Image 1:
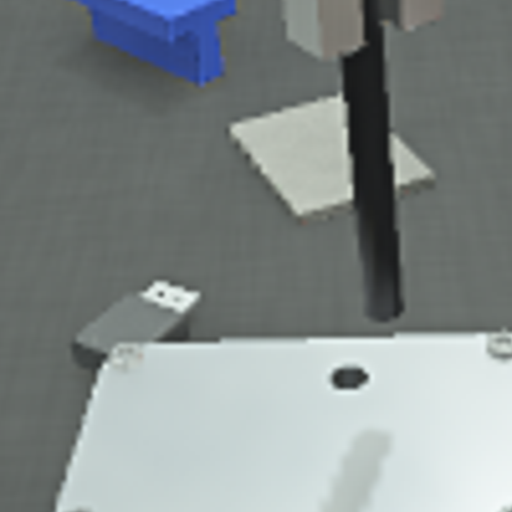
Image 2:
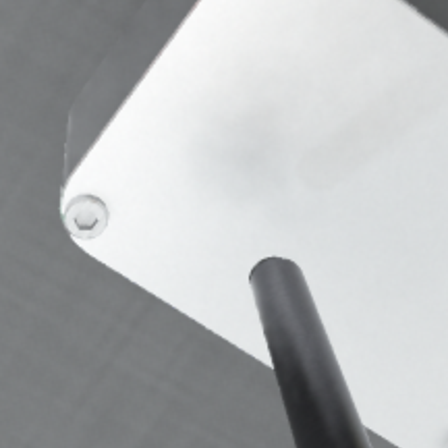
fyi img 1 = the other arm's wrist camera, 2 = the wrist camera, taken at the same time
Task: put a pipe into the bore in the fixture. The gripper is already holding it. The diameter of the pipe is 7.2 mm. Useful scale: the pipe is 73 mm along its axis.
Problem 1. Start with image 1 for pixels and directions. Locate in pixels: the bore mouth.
(348, 377)
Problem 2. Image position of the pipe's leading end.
(383, 309)
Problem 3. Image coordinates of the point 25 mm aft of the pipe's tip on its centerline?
(373, 191)
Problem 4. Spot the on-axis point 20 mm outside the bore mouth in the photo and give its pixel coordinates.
(340, 293)
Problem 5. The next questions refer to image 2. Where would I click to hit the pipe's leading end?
(277, 282)
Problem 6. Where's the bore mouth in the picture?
(272, 278)
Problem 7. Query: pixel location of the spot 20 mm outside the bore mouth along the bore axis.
(295, 346)
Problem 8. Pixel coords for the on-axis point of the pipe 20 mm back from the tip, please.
(304, 363)
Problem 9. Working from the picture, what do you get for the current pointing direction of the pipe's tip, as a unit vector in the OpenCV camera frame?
[-0.02, -0.31, 0.95]
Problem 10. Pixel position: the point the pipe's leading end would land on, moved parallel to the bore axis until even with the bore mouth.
(255, 218)
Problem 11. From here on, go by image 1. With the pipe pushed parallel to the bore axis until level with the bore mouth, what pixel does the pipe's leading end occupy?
(391, 398)
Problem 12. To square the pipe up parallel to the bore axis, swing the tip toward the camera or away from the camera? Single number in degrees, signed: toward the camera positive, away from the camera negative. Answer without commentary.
0
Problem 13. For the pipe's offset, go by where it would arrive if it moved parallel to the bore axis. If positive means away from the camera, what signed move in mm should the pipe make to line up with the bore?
+7 mm
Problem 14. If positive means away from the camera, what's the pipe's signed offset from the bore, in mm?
-7 mm
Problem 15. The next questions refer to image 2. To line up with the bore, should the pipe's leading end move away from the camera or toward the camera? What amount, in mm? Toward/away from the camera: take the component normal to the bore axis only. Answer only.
11 mm away
